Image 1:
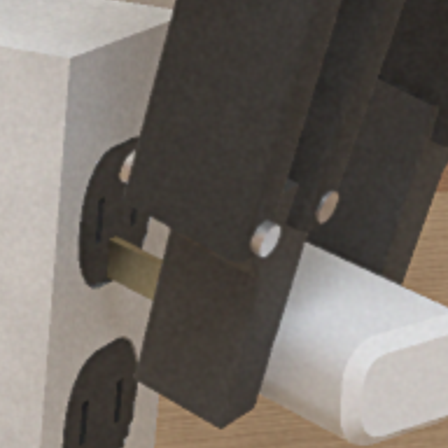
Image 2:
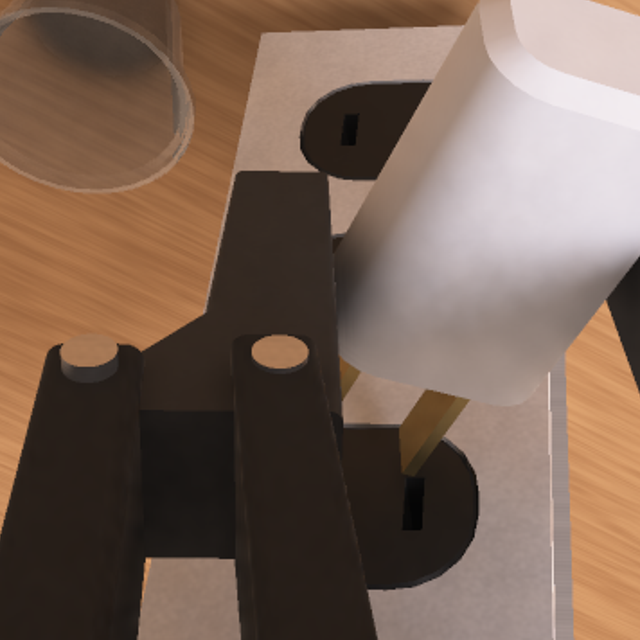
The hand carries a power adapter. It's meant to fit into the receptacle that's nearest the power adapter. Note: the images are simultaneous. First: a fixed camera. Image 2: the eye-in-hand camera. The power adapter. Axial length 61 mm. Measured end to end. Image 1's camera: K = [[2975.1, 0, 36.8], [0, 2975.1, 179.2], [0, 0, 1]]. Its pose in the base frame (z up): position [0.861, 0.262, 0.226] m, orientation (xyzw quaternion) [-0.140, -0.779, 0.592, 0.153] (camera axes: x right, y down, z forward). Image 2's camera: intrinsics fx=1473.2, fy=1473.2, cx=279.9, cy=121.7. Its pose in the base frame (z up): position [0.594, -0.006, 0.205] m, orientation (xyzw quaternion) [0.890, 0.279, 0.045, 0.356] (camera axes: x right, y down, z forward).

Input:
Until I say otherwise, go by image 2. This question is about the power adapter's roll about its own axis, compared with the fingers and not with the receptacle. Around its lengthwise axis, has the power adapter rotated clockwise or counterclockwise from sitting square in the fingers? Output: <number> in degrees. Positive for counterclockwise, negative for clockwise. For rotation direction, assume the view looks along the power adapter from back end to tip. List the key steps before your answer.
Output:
Across its tip, its midline runs from [295, 428] to [411, 455]
Square in the fingers, that would run from [295, 428] to [411, 454]
So it's rolled about 0°
Answer: 0

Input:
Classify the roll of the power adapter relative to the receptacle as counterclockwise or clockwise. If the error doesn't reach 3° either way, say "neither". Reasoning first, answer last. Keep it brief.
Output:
Across its tip, its midline runs from [295, 428] to [411, 455]
Matched to the receptacle, that would run from [295, 422] to [411, 461]
So it's rolled about 7° counterclockwise
Answer: counterclockwise

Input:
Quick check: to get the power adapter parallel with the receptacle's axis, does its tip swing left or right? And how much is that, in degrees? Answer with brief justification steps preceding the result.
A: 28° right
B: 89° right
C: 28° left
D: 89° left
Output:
Tip at [353, 442]
50 mm back along its center line: [557, 137]
If it were straight, that would be at [296, 110]
The difference has a component of 253.1 px right
At about 10.83 px/mm, that's 253.1 / 10.83 = 23.4 mm
Its back end leans asin(23.4 / 50) = 28° that way, so its tip points left
Answer: A

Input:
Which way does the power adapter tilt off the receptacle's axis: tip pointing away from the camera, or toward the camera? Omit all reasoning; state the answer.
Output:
away

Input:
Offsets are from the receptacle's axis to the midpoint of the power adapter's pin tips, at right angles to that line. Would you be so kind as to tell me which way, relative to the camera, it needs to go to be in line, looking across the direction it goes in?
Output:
Toward the camera

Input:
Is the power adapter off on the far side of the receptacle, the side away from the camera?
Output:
Yes
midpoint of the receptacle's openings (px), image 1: [117, 212]
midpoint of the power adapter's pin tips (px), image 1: [144, 247]
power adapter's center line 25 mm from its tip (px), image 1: [248, 299]
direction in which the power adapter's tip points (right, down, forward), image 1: [-0.58, -0.28, 0.76]
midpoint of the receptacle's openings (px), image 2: [357, 502]
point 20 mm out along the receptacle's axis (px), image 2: [337, 390]
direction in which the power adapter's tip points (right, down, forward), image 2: [-0.35, 0.70, 0.63]
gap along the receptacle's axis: 4.7 mm
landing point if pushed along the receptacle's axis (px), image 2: [358, 466]
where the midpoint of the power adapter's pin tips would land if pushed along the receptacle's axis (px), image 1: [116, 242]

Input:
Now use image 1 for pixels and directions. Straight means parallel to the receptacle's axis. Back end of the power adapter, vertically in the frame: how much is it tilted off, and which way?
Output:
10°, down

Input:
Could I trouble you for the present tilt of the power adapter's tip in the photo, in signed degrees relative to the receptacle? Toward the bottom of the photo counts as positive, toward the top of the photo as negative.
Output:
-10°
